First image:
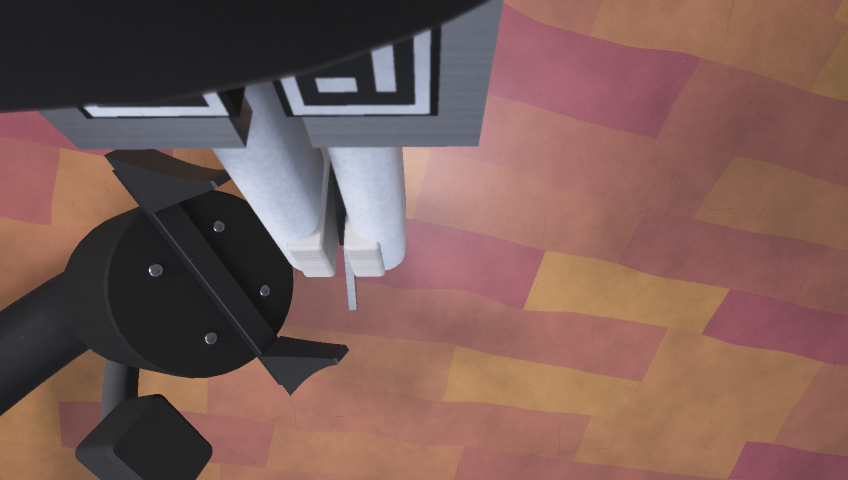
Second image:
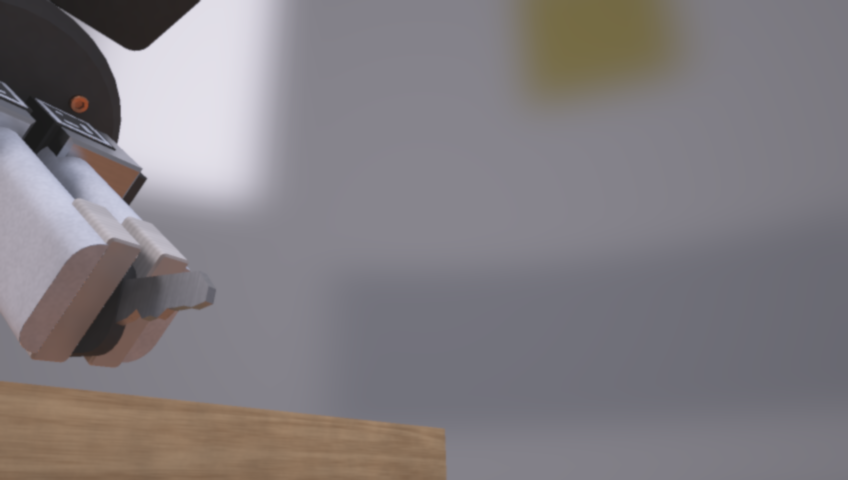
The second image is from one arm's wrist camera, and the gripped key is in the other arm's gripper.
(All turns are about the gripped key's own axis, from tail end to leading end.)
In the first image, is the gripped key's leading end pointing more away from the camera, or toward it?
Away
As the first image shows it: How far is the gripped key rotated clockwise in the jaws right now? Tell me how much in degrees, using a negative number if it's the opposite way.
-6
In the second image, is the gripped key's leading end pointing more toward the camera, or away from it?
Toward
